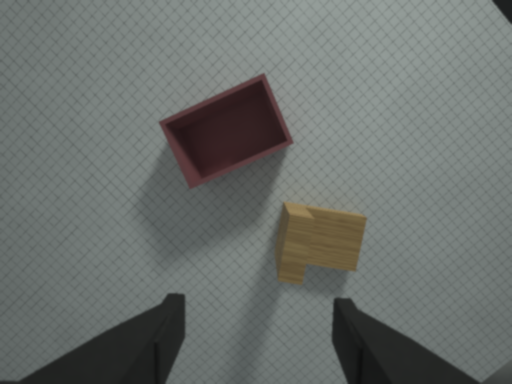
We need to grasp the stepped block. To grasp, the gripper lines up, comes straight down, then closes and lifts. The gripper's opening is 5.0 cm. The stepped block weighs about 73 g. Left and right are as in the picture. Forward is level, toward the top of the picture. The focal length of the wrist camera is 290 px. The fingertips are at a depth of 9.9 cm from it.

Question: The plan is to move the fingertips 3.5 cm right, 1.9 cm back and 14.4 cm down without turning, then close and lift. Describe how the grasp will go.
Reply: It's held firmly, and lifts cleanly.
